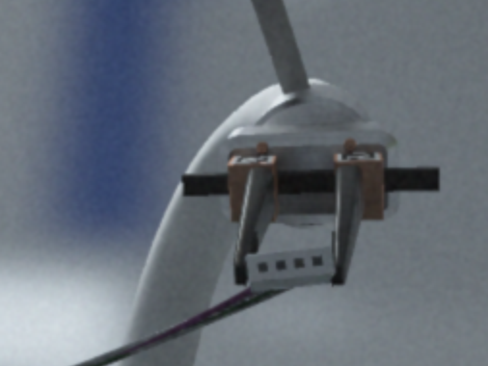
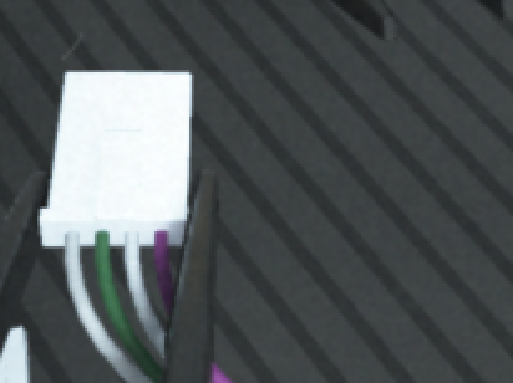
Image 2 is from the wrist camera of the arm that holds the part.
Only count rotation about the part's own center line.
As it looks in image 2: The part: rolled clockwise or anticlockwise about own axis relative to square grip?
clockwise
